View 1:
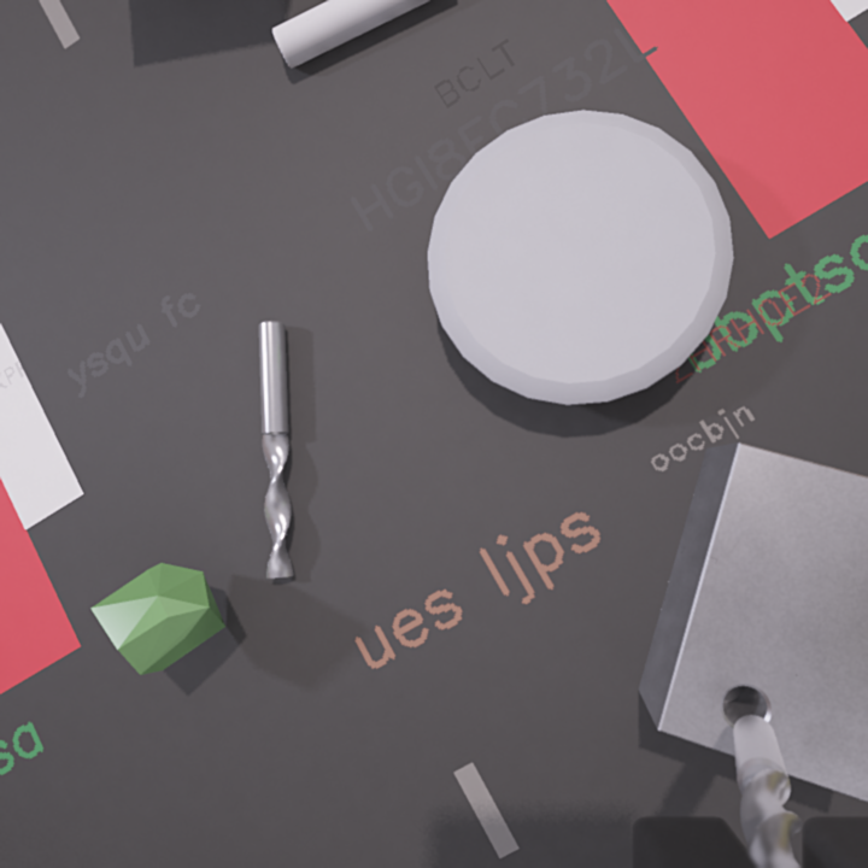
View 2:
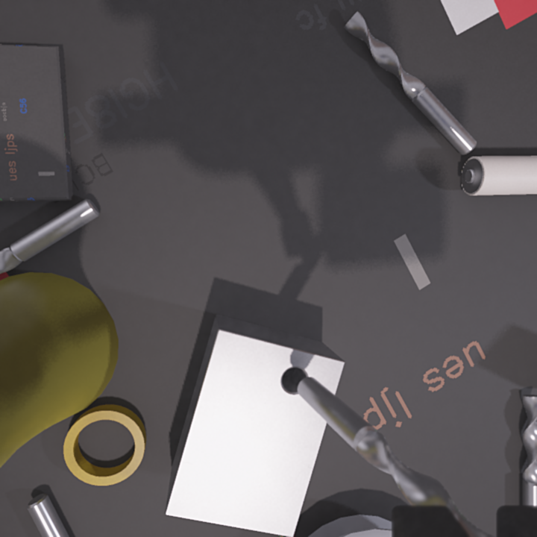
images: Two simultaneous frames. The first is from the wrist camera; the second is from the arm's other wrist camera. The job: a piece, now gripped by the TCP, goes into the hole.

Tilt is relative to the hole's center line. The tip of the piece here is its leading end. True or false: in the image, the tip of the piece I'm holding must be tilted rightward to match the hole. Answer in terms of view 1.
False
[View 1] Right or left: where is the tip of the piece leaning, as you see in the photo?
right
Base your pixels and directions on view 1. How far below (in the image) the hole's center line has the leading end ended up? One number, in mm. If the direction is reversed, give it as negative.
1
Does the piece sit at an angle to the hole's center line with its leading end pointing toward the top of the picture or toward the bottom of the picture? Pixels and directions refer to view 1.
down
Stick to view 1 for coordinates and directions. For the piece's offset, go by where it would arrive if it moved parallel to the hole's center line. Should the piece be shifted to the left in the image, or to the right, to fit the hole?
It should be shifted to the right.
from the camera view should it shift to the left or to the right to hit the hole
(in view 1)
to the right
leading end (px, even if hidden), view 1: (753, 734)
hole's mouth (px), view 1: (745, 708)
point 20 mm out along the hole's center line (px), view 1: (782, 748)
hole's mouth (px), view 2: (294, 380)
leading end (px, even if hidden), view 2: (306, 386)
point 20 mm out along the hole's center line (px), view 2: (310, 405)
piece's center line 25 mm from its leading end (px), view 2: (356, 431)
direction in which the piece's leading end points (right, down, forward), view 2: [-0.38, -0.17, 0.91]
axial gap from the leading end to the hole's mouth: 10 mm
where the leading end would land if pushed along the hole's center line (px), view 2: (299, 375)
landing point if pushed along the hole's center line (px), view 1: (738, 715)
